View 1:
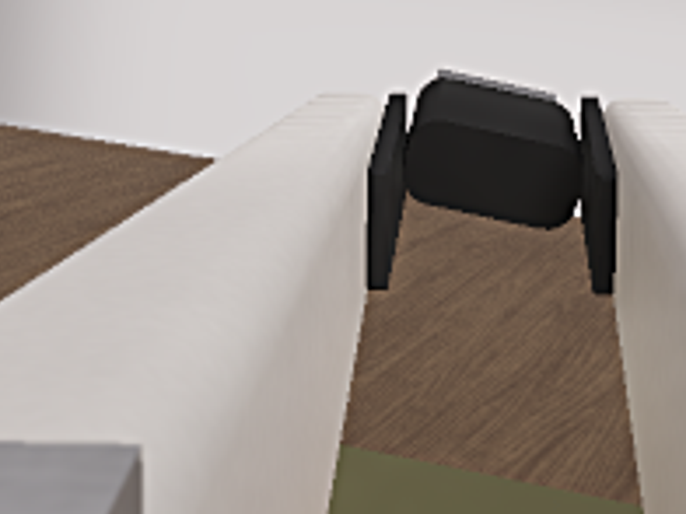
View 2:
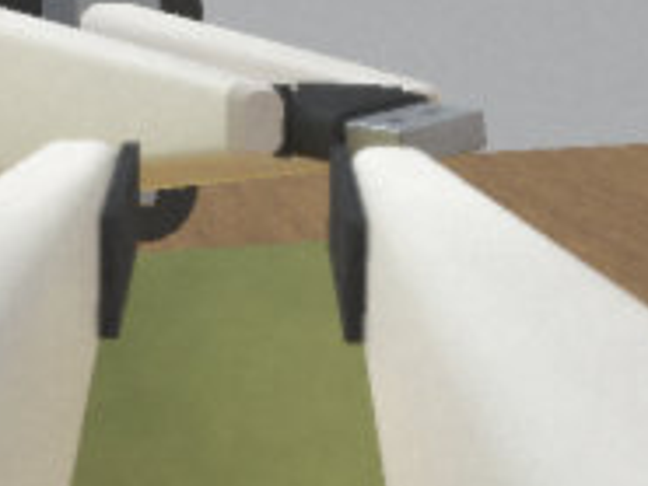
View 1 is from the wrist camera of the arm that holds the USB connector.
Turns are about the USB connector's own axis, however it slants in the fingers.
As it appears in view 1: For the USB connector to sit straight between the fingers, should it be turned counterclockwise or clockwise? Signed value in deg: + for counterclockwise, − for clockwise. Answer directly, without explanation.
11
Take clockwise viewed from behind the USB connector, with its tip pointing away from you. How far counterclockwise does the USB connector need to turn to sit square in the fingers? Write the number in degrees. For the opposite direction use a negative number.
11
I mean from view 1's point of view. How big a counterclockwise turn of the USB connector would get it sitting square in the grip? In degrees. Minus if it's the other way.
11
